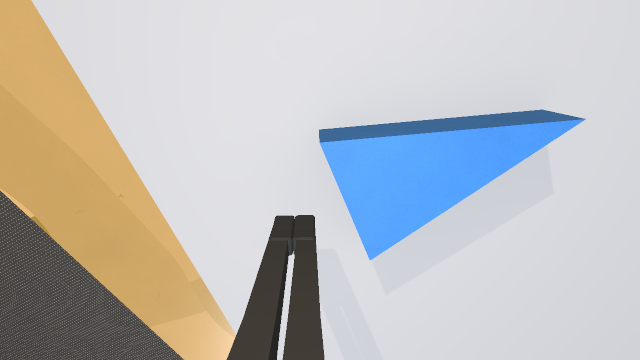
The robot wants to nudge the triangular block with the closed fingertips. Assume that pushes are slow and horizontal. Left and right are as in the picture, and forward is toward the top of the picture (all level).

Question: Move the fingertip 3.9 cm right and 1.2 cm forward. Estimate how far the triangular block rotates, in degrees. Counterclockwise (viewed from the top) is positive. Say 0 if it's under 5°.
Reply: 10
